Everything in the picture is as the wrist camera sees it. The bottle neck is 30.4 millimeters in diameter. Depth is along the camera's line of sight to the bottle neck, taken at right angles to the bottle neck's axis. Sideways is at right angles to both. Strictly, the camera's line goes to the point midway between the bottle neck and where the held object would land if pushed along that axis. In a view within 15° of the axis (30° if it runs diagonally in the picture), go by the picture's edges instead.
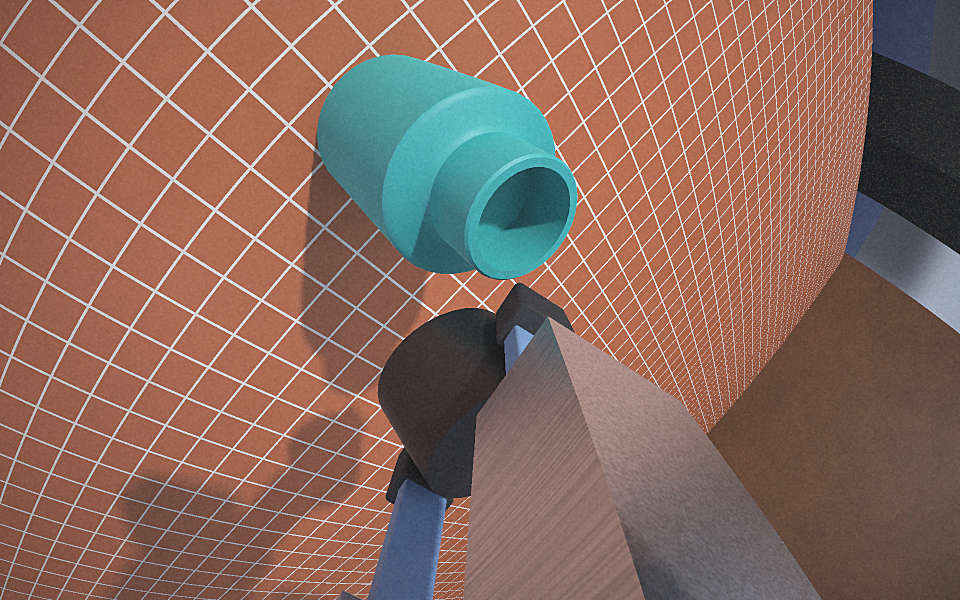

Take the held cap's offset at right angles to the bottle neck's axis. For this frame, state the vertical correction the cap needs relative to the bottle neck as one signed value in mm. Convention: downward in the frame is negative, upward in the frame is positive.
+36.4 mm
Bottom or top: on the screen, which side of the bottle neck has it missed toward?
bottom
